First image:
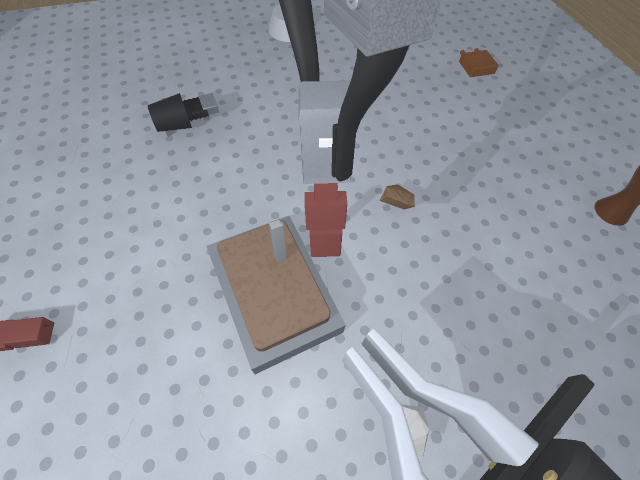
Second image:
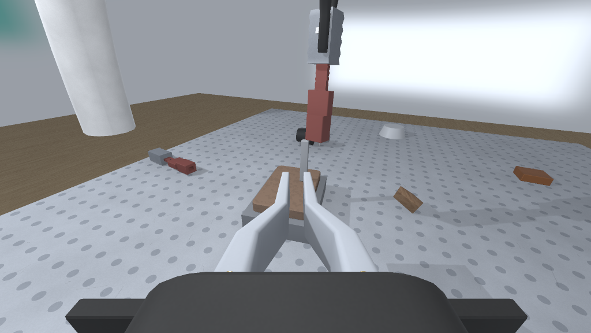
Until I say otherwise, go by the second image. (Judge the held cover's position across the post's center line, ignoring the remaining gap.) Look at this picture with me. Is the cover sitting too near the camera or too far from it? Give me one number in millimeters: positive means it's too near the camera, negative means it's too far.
+30.4 mm
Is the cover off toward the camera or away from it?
toward
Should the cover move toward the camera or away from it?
away
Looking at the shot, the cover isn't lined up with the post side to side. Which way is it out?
Right
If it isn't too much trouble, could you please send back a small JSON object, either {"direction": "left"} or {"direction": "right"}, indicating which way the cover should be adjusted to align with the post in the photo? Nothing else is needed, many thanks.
{"direction": "left"}
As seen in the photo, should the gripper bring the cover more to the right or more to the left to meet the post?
It should bring it more to the left.
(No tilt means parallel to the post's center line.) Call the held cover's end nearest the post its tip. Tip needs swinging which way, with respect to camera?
Away from the camera.
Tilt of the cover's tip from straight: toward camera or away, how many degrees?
Toward, 5°
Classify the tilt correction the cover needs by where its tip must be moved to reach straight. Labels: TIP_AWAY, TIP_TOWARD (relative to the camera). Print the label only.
TIP_AWAY
